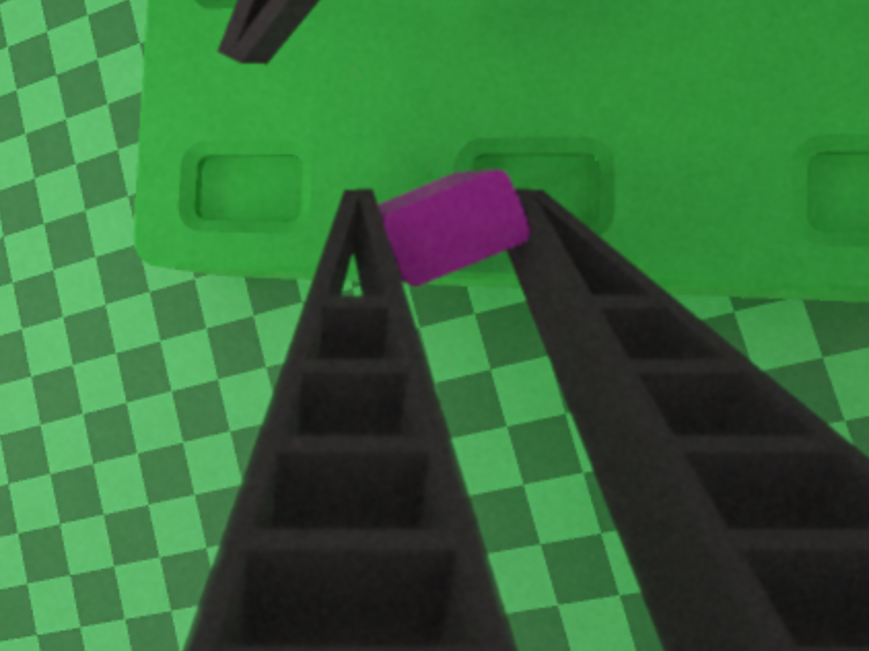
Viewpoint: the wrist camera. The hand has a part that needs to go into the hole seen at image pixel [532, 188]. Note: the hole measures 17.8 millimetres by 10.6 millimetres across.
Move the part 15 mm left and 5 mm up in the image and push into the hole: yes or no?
No. That move goes the wrong way. Swing the part's tail end 22 deg left and 8 deg up in the image, pivoting on its lower end. Turn it 24 deg clockwise, as seen from its tail end. Move the part 15 mm right and 5 mm up in the image. Then push it straight in.

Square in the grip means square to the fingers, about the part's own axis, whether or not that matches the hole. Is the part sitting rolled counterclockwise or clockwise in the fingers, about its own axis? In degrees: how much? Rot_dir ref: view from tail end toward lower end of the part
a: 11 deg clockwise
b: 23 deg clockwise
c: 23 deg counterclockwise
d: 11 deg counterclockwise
c
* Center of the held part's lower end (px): (422, 223)
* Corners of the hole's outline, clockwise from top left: (468, 151), (599, 150), (598, 226), (466, 224)
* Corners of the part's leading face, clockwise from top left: (353, 214), (464, 168), (490, 232), (380, 278)
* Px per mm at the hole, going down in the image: 7.0
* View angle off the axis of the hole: 9 deg
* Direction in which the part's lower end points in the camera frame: [0.00, -0.01, 1.00]
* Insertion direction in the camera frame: [0.38, 0.11, 0.92]
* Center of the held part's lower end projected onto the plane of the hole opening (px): (427, 225)
